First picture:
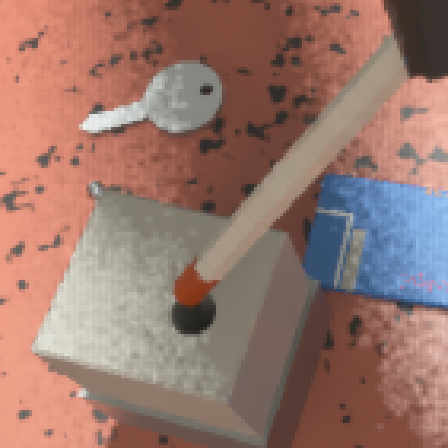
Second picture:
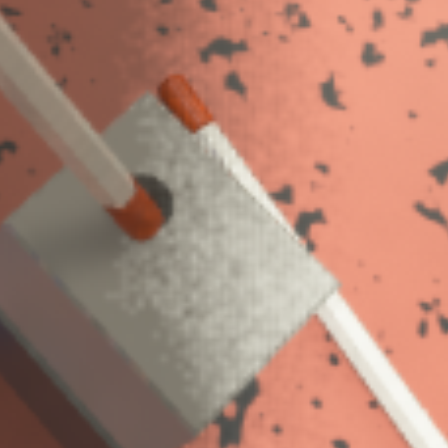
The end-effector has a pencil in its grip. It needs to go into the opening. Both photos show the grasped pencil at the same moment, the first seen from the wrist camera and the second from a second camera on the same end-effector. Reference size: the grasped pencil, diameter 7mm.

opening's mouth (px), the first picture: (193, 312)
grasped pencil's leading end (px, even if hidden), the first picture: (187, 291)
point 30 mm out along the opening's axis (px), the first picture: (159, 271)
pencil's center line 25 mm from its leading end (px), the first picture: (231, 243)
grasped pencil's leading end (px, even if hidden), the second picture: (144, 223)
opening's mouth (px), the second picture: (145, 201)
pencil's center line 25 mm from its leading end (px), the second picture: (90, 159)
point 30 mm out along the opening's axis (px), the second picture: (188, 147)
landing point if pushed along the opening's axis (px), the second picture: (142, 225)
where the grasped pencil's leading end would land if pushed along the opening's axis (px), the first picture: (188, 293)
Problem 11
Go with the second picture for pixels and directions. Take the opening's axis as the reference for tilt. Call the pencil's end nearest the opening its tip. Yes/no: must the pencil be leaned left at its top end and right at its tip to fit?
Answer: no
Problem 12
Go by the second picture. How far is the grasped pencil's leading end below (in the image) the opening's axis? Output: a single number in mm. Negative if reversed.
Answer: 4.2
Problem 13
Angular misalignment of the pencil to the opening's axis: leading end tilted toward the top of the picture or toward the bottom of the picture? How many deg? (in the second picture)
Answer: down, 11 deg
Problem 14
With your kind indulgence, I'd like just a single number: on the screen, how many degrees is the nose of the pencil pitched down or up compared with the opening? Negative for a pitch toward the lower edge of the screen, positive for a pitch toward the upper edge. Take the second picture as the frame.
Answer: -11°
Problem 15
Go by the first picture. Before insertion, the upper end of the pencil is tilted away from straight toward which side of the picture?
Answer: Right
